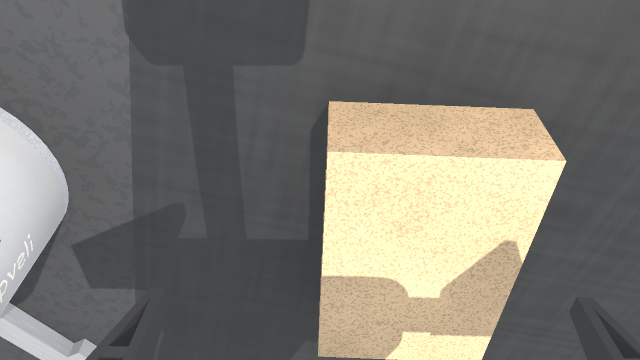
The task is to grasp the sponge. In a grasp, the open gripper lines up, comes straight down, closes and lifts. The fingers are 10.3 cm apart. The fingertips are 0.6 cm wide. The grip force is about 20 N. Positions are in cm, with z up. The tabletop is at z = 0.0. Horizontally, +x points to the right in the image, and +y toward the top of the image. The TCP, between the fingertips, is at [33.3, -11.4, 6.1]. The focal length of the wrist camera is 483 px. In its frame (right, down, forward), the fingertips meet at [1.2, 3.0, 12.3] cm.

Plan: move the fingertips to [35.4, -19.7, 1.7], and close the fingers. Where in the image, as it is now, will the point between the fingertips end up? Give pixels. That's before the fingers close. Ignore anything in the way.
[401, 341]

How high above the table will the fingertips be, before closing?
1.7 cm

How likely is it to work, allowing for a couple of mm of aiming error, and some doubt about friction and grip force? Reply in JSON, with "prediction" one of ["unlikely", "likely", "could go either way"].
{"prediction": "unlikely"}
